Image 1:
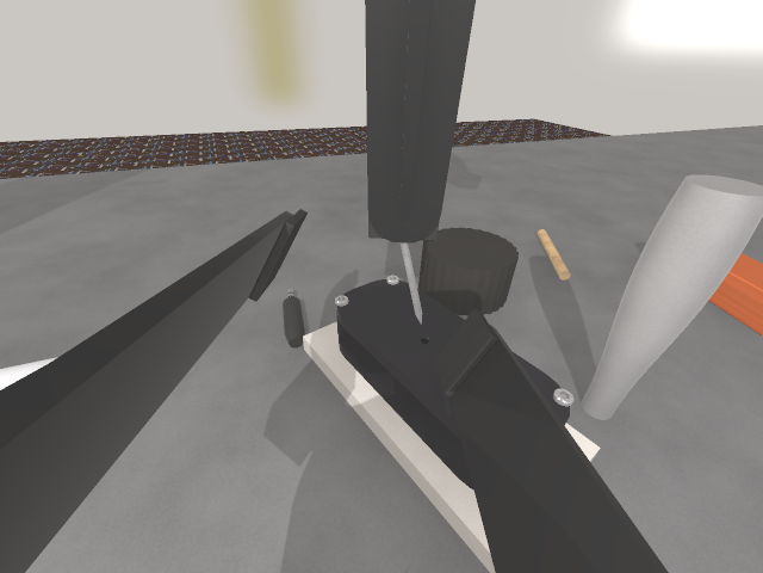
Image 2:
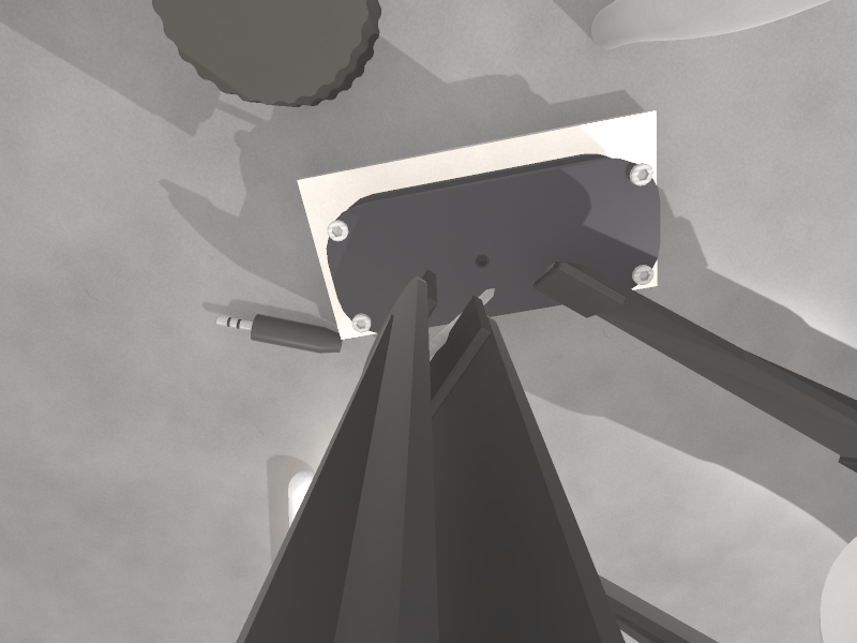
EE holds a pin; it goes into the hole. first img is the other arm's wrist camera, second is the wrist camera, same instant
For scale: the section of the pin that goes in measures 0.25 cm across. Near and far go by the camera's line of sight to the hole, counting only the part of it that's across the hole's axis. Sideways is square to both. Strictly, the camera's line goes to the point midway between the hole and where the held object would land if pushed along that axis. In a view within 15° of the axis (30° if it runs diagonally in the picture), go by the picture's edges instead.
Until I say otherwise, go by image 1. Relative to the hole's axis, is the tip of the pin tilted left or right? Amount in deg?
right, 18°
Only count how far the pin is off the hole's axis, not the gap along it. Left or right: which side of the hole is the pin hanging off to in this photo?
left
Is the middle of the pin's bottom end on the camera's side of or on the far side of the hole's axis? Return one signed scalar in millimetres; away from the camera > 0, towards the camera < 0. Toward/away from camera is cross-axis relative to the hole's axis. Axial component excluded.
-5
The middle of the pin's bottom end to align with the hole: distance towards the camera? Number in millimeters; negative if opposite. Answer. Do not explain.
-5
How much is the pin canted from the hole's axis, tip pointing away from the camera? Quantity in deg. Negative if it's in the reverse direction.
-20
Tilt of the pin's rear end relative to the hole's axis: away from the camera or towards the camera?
away
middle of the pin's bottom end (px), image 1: [421, 323]
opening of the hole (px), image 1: [425, 340]
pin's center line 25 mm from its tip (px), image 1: [406, 255]
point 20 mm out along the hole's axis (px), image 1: [430, 297]
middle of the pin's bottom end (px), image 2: [494, 289]
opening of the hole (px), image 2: [482, 261]
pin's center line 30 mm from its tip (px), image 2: [448, 332]
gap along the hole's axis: 11 mm
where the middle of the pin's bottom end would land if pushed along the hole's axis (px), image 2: [489, 276]
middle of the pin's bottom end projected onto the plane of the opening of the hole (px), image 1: [418, 347]
